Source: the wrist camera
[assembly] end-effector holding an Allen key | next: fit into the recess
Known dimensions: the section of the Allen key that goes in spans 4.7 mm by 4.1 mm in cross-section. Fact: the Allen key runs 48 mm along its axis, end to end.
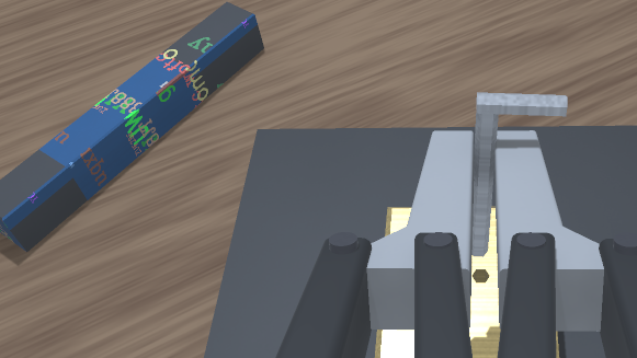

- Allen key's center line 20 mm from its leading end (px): x=482, y=192
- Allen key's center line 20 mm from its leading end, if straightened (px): x=477, y=202
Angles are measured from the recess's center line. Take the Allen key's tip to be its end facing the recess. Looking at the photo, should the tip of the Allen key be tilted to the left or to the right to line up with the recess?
To the right.
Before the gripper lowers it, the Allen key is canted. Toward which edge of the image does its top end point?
Right
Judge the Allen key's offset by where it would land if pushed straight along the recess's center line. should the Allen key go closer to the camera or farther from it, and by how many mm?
farther from the camera, 8.5 mm
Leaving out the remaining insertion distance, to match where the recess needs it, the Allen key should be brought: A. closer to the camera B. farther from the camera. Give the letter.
B
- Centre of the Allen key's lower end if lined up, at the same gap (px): x=480, y=222
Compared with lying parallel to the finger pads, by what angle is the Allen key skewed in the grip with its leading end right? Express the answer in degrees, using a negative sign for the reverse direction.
-3.0
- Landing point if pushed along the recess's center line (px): x=479, y=303
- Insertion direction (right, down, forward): [0.04, 0.66, 0.75]
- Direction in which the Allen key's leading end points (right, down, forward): [-0.02, 0.76, 0.65]
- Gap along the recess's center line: 25.6 mm
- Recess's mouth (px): x=480, y=275
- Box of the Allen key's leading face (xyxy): [469, 244, 487, 257]
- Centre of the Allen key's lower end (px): x=478, y=251
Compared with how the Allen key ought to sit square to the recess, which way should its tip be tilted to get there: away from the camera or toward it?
Away from the camera
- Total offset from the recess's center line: 8.5 mm
